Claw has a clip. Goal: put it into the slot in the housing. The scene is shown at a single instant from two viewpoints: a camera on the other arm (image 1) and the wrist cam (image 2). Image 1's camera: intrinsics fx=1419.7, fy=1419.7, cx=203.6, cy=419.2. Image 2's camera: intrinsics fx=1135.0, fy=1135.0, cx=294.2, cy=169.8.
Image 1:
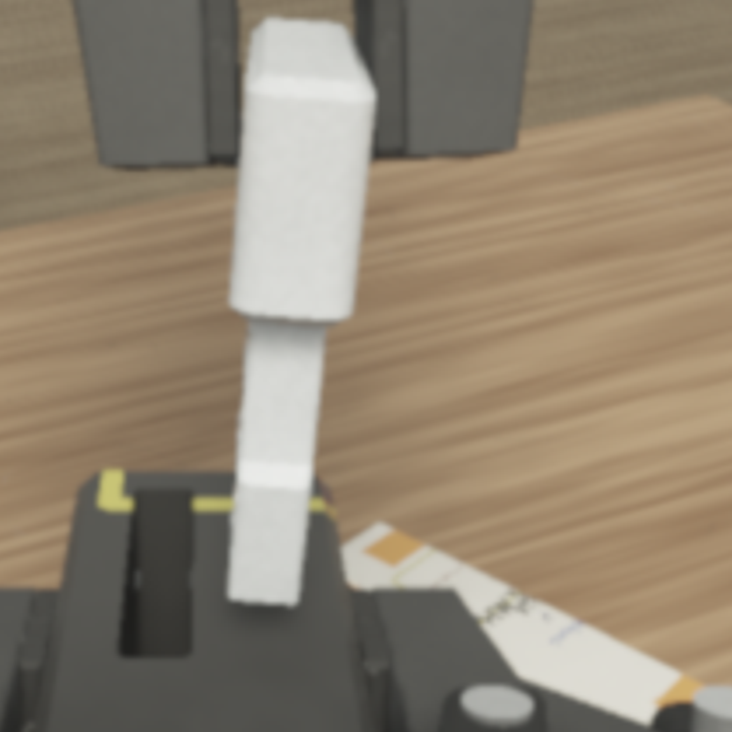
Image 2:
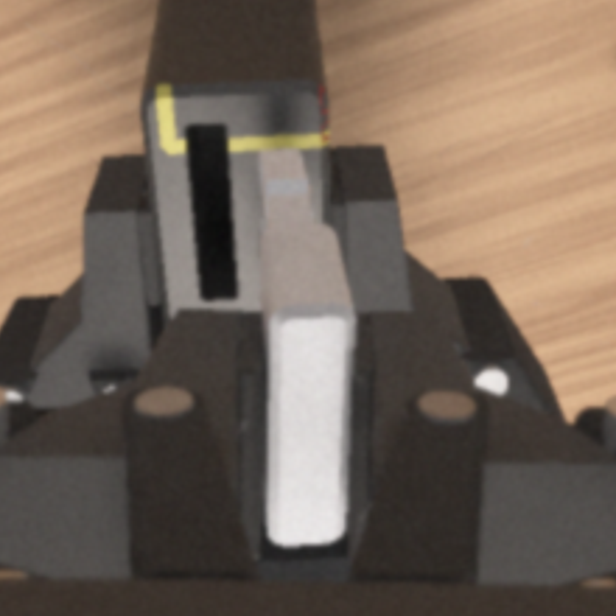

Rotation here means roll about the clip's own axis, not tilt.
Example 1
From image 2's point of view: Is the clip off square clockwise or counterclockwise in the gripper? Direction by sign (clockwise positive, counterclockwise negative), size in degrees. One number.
1
